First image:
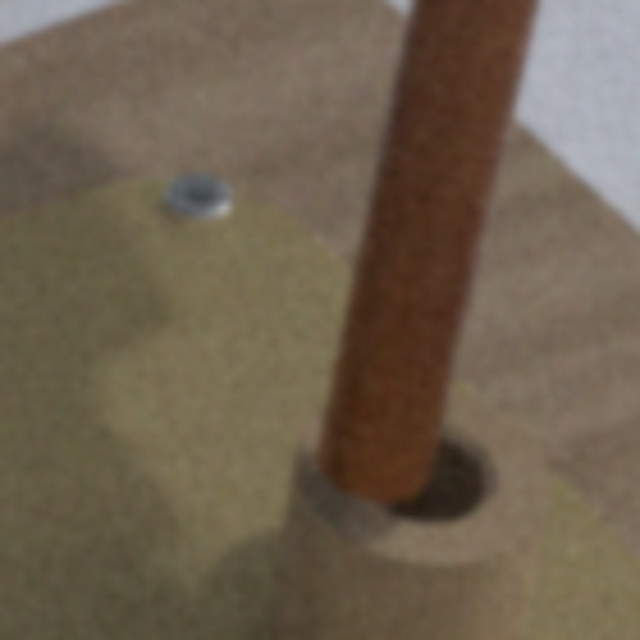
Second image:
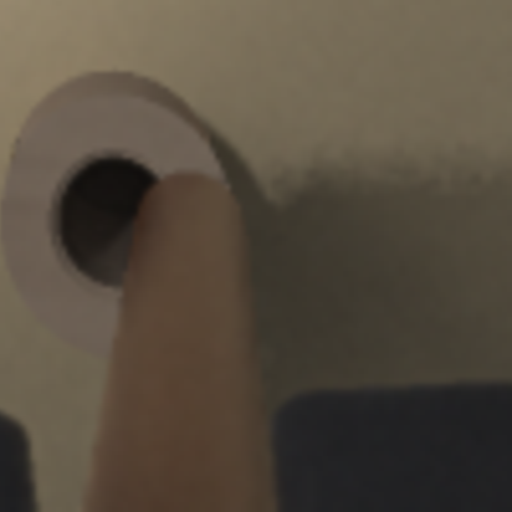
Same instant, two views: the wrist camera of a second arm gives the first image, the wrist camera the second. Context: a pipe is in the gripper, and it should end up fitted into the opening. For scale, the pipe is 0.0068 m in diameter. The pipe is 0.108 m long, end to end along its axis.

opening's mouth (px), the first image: [423, 471]
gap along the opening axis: 3.4 mm
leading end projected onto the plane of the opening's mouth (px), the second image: [188, 220]
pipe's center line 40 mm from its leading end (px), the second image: [182, 438]
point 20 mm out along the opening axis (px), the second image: [121, 300]
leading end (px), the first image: [373, 461]
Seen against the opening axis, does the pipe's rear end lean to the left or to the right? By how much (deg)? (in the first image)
right, 2.4°
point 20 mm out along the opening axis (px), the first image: [468, 213]
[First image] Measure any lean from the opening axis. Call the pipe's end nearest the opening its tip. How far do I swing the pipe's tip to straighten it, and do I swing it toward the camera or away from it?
2.5°, away from the camera
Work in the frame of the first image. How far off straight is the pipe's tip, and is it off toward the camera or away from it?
2.5°, toward the camera
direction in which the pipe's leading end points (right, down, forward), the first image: [-0.11, 0.77, 0.63]
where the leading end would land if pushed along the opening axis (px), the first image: [366, 503]
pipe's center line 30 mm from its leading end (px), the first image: [465, 44]
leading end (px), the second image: [191, 231]
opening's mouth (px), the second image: [117, 223]
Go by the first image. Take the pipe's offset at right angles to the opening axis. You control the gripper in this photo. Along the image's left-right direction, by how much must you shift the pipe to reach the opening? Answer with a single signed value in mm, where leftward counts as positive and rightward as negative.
-2.9 mm
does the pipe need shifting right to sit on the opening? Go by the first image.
yes
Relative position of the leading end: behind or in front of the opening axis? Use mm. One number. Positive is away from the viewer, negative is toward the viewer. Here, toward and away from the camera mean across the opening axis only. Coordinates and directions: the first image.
-3.5
